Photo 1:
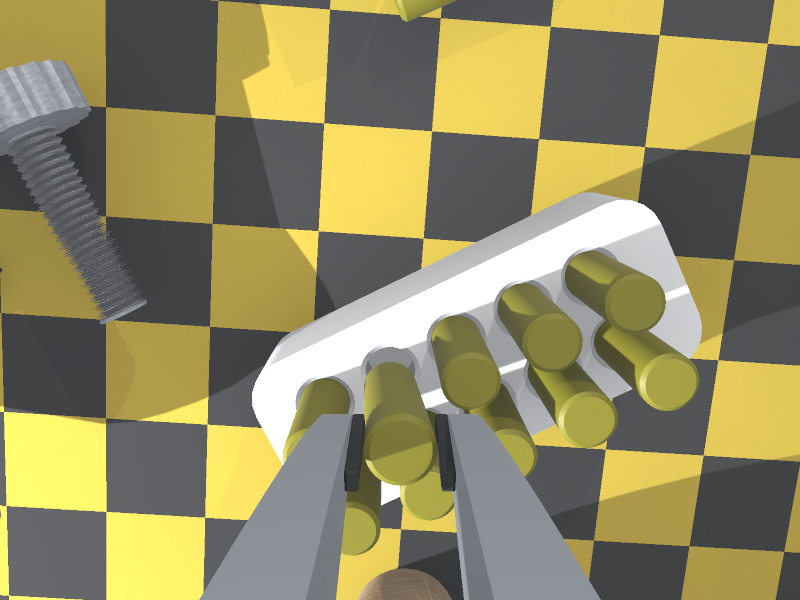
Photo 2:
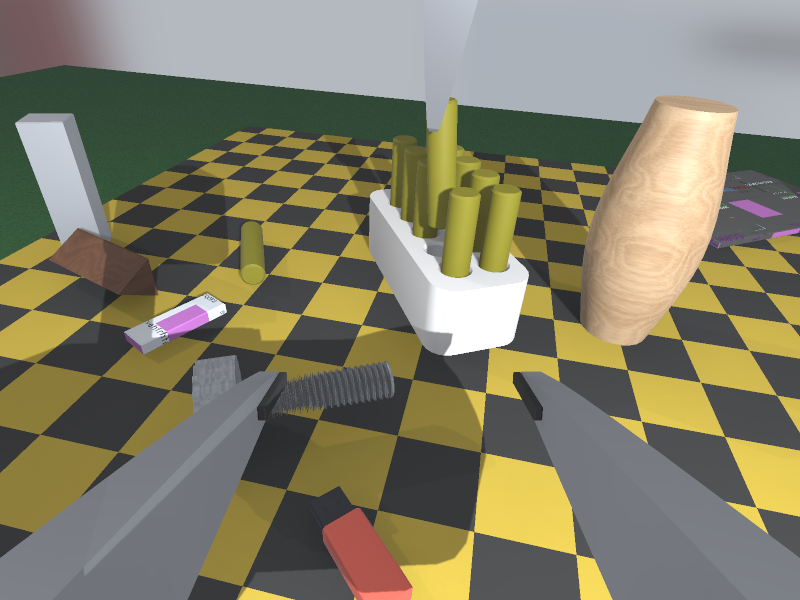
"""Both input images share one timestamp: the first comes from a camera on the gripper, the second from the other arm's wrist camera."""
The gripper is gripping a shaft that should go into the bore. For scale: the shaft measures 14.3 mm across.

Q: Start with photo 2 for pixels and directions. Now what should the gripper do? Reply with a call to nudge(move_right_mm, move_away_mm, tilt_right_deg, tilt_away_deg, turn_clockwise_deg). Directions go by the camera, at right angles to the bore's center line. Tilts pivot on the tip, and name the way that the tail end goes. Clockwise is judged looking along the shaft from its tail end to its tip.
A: nudge(0.0, 0.1, 6, -2, 0)

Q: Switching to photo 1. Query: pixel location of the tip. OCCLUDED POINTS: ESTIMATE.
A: (390, 387)

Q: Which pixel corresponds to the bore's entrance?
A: (390, 372)

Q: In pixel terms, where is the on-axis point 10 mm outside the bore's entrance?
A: (390, 382)

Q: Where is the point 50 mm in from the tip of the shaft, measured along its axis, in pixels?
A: (398, 436)

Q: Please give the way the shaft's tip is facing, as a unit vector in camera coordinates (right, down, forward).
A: [-0.05, -0.09, 0.99]

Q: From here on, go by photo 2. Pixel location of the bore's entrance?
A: (439, 249)

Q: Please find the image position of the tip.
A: (441, 224)

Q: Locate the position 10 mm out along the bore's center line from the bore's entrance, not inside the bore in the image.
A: (441, 232)

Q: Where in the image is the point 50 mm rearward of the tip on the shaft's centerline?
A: (441, 124)

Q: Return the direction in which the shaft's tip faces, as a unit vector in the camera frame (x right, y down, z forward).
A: [0.05, 0.85, 0.52]

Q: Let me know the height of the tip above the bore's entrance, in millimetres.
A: 14 mm

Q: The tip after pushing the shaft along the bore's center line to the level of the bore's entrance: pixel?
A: (439, 249)

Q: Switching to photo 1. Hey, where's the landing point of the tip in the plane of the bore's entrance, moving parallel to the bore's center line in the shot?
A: (390, 372)
